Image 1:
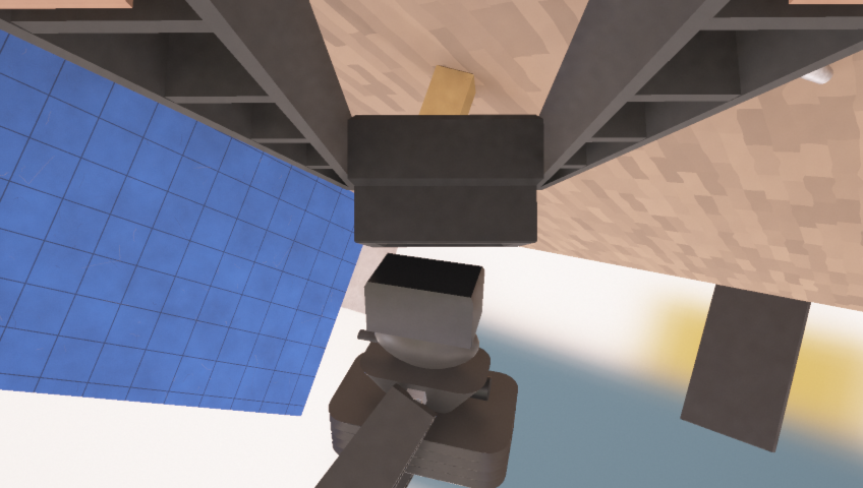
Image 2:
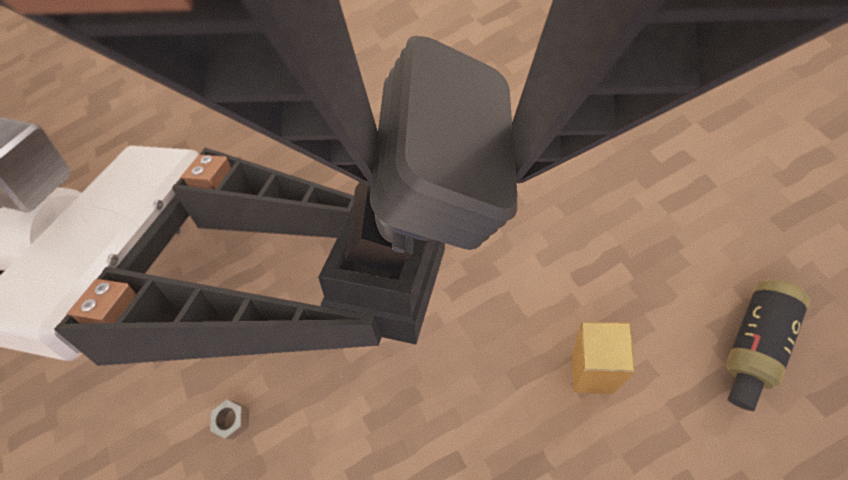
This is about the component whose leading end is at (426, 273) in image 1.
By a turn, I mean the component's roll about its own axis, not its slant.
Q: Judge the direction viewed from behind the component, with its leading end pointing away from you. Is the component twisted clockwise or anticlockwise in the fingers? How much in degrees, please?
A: 2° clockwise
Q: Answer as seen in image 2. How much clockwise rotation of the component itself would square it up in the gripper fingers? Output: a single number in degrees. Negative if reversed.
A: -2
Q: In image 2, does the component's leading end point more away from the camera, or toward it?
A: away
